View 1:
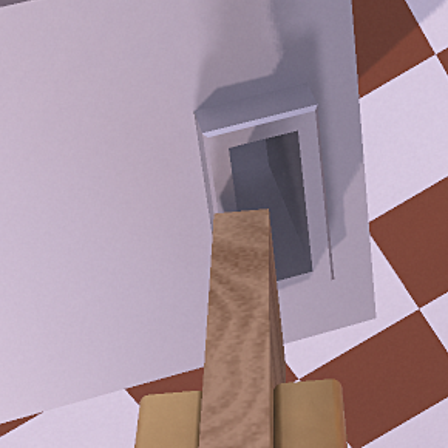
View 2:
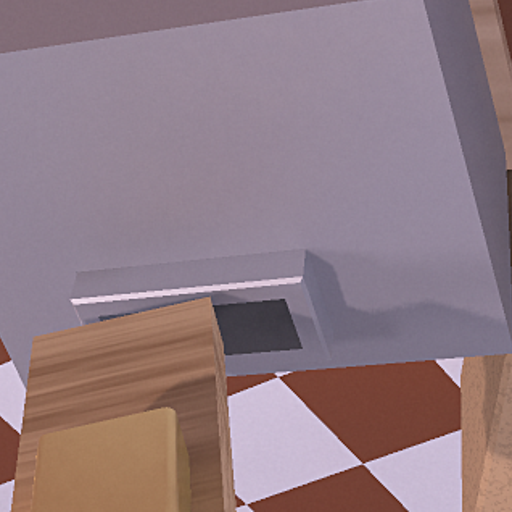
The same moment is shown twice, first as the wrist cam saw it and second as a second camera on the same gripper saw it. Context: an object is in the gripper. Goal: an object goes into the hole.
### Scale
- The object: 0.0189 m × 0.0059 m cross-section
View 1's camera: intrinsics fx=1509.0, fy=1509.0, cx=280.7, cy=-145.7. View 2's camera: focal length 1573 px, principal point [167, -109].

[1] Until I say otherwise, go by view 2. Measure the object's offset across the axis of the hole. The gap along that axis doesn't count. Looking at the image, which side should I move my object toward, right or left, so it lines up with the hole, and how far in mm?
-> Right, 7.2 mm
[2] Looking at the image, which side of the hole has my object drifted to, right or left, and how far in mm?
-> Left, 7.2 mm
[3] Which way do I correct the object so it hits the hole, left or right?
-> right
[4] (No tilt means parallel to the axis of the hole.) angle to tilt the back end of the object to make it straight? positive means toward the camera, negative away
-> -17.9°
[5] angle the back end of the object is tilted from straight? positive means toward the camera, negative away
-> +17.9°
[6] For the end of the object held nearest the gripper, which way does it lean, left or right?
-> right
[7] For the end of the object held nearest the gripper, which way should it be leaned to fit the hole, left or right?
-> left
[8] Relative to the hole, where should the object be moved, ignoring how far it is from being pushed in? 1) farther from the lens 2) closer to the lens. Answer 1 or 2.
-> 1
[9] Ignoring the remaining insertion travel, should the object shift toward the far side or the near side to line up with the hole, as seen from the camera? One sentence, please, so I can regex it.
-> It should shift toward the far side.
